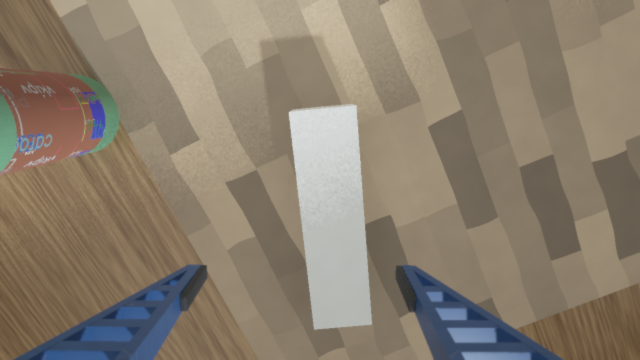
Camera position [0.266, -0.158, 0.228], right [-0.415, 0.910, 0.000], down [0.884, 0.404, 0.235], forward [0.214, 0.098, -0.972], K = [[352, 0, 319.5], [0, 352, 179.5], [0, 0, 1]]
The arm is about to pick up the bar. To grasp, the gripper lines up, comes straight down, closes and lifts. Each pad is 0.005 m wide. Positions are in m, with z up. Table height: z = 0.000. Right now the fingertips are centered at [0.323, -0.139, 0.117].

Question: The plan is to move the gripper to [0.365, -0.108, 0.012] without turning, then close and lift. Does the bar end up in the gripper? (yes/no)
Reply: yes
